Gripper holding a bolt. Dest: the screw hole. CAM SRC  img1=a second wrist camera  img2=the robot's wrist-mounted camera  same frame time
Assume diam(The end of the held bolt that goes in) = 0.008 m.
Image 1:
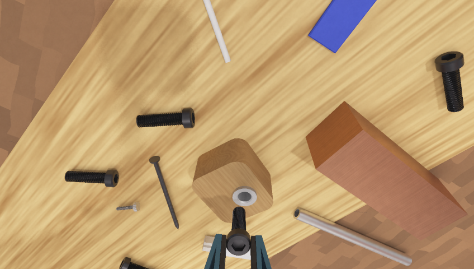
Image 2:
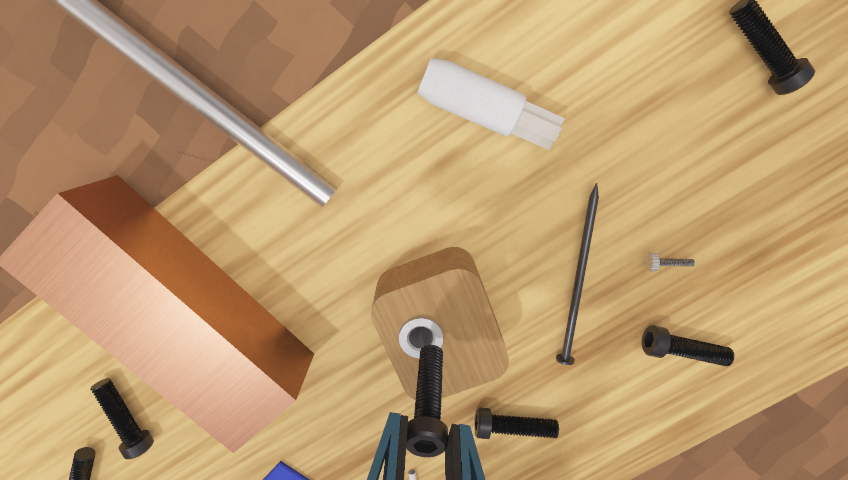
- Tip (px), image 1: (239,212)
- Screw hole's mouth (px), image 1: (244,197)
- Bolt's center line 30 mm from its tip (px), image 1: (238,240)
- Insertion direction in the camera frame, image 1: [0.02, -0.56, 0.83]
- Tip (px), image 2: (431,352)
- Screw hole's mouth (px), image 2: (421,338)
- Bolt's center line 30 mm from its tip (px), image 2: (426,433)
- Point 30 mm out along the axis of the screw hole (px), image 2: (421,386)
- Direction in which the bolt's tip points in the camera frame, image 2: [0.06, -0.61, 0.79]
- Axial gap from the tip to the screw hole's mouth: 10.8 mm
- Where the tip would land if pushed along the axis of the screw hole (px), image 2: (430,336)
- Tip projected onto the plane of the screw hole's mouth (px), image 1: (239,199)
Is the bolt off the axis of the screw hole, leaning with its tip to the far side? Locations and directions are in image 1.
Yes
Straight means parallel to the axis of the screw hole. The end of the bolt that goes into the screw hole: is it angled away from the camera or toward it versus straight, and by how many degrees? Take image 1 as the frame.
Away from the camera, 20°
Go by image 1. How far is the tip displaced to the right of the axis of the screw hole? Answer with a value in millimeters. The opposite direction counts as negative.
-3.3
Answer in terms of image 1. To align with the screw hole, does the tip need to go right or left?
Right
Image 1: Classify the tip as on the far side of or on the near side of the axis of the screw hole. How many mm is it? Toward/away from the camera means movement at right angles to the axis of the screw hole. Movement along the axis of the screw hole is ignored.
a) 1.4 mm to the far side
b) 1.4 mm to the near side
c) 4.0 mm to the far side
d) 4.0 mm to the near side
a
